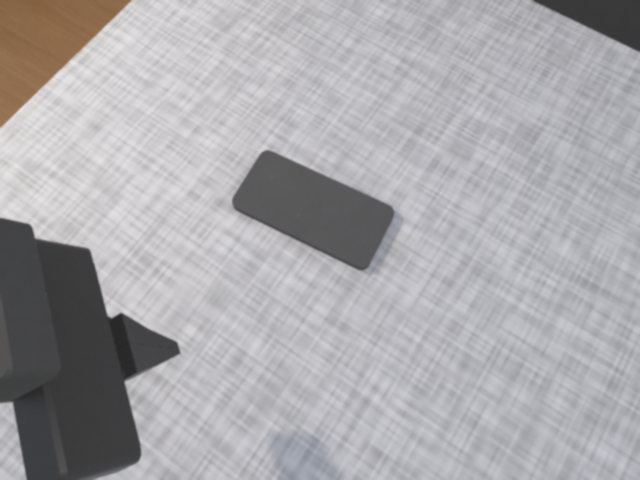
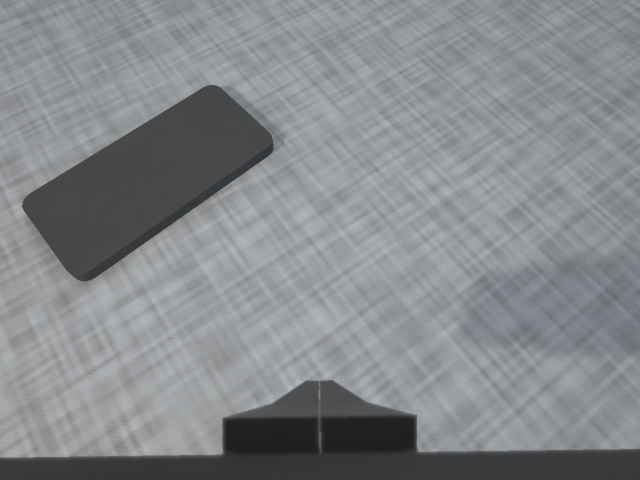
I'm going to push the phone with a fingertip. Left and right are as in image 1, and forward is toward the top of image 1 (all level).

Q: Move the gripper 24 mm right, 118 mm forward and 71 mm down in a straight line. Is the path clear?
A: Yes
